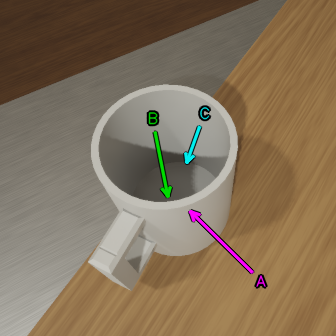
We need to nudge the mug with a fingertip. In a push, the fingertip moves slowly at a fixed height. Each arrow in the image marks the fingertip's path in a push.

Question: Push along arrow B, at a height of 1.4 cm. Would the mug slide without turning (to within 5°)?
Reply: Yes
